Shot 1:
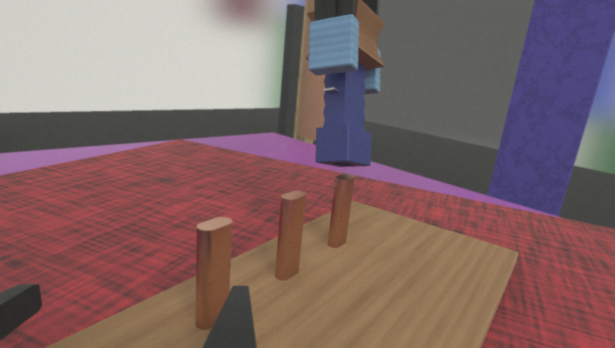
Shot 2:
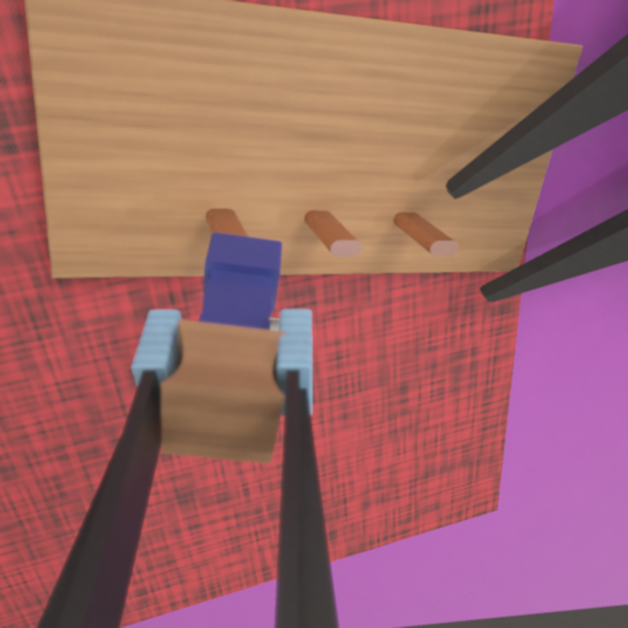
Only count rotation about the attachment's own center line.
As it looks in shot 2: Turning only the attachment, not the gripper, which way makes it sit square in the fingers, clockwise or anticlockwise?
Anticlockwise
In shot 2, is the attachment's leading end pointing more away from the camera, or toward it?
Away
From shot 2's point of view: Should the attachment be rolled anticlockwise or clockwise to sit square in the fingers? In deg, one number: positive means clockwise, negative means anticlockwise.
-10
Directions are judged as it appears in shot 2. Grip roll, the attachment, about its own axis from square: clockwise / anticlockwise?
Clockwise
